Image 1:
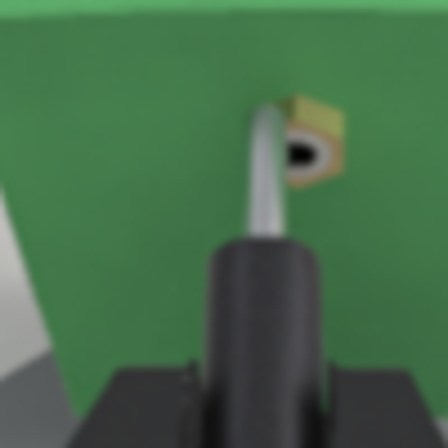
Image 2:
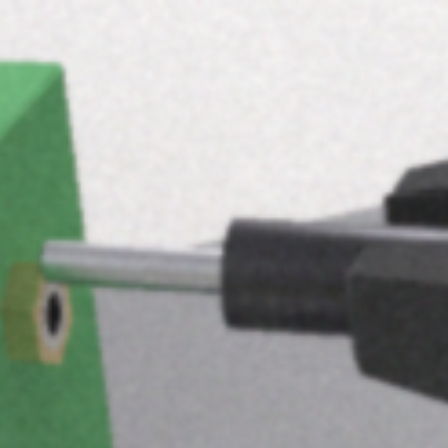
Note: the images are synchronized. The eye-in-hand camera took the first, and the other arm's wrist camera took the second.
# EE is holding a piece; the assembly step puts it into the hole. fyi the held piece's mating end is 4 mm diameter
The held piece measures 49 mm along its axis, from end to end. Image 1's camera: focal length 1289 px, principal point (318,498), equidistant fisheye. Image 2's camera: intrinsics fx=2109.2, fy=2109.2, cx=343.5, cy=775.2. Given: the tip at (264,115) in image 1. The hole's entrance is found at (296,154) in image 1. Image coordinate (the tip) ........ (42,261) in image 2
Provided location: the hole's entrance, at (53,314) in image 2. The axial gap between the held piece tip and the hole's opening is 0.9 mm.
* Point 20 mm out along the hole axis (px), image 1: (290,320)
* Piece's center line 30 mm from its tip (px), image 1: (263,388)
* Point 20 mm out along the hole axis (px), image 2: (255,327)
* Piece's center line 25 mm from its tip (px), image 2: (308,278)
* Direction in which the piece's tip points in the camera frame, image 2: [-0.98, -0.10, 0.16]
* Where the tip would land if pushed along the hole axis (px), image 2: (33,261)
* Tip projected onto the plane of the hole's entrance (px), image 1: (265,108)
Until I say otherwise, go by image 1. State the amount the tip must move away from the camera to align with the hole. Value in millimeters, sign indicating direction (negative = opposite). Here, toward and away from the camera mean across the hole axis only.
+6.5
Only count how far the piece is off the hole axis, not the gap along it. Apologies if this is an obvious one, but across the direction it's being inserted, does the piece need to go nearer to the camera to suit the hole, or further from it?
further
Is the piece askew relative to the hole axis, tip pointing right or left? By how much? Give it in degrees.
Left, 2°
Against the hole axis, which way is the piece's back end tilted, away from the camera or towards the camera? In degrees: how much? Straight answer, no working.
Away, 1°
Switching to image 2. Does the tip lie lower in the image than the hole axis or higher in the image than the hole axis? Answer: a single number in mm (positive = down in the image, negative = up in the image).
-4.7
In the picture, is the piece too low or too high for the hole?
It's too high in the picture.
